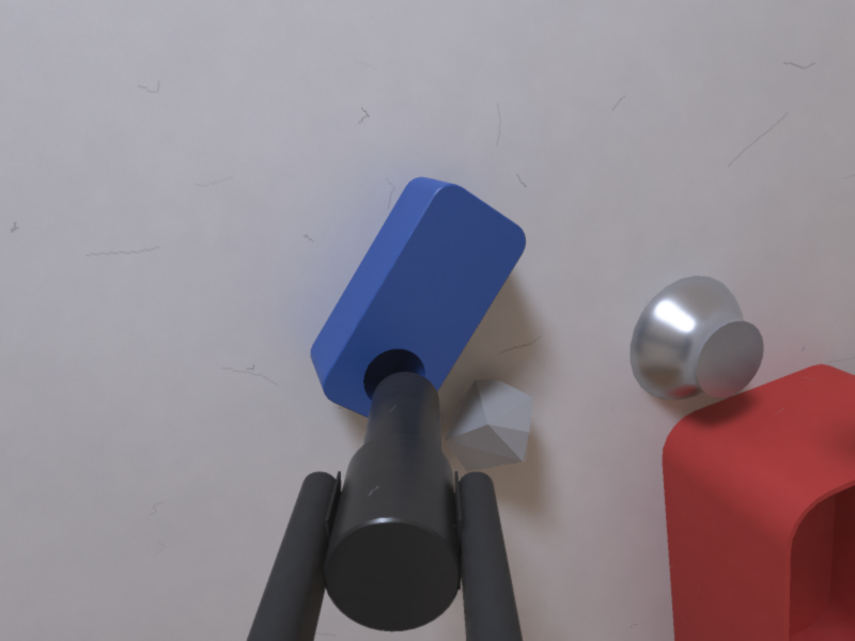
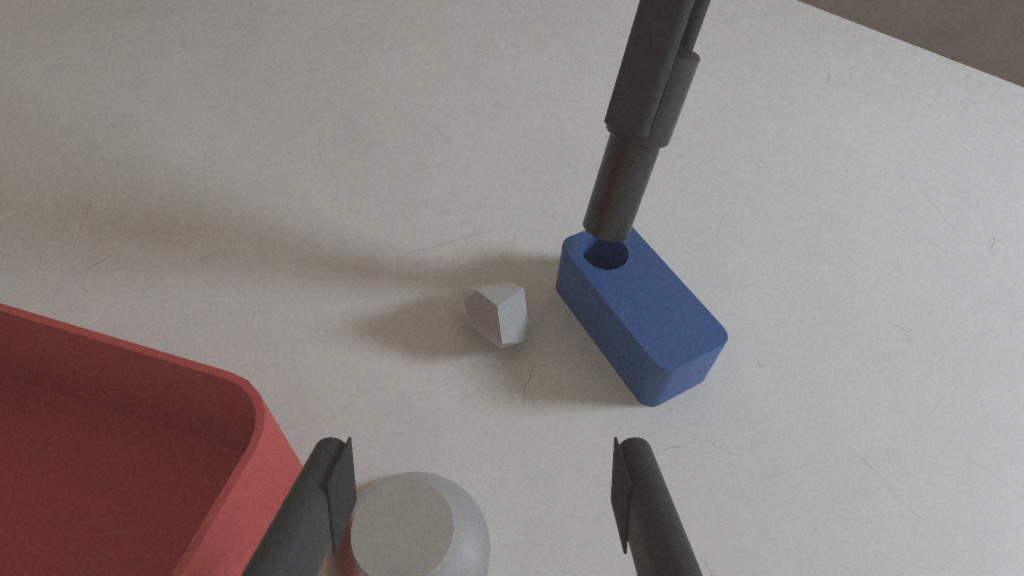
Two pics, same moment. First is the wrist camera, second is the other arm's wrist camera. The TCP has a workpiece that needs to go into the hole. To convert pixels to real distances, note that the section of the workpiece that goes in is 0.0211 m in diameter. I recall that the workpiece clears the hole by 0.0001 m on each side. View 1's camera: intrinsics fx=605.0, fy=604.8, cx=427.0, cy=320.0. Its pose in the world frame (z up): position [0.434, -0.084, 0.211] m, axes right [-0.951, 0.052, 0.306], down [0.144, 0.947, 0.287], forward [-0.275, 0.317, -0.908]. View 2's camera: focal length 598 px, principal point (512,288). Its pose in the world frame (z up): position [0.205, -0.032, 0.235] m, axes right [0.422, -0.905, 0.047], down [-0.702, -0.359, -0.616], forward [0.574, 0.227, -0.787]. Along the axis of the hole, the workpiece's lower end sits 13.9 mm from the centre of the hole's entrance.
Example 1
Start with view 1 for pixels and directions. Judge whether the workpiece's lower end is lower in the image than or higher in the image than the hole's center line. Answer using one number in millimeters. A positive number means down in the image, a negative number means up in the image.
+2.6
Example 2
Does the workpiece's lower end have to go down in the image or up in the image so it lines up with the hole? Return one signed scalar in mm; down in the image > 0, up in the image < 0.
-2.6
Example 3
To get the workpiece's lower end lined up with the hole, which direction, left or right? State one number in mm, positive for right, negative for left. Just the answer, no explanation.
+0.2
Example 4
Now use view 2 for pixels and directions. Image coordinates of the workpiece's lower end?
(605,228)
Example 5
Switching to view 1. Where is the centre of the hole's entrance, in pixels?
(395,378)
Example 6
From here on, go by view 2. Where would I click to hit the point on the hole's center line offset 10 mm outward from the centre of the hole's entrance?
(609,237)
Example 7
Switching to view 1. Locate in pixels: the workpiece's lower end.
(405,403)
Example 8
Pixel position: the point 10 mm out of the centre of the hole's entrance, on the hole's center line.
(403,390)
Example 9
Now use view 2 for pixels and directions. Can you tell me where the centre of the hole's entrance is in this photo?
(605,252)
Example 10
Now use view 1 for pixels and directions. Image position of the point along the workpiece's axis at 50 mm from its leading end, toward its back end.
(398,494)
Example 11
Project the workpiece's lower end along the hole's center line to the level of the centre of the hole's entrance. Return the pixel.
(394,386)
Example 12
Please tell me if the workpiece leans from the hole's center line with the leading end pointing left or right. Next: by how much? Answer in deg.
Right, 18°
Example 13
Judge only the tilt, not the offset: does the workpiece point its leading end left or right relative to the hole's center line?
Right
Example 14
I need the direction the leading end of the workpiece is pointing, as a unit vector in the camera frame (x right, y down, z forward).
[0.00, -0.30, 0.96]
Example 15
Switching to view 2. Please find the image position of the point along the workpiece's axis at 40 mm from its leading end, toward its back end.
(634,144)
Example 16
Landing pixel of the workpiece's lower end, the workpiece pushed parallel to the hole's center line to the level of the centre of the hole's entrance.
(600,249)
